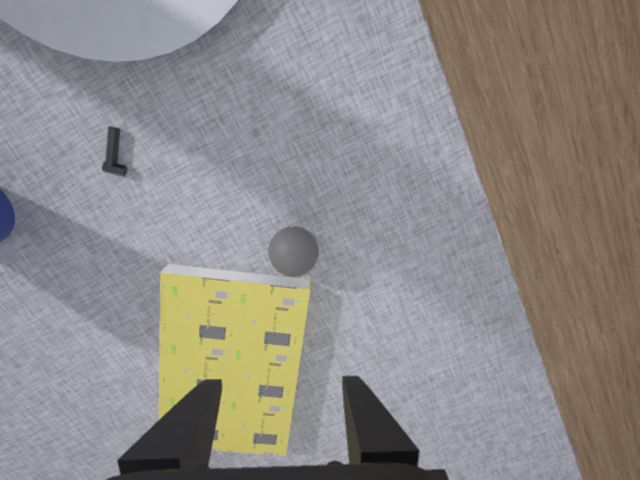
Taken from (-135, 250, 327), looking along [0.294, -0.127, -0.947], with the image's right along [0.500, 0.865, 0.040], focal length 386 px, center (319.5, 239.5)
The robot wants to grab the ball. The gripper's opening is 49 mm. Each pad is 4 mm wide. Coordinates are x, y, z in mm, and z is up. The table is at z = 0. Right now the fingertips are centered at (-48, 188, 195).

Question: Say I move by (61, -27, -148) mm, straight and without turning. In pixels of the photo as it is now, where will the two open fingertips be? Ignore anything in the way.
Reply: (273, 330) and (332, 328)

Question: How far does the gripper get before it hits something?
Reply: All the way
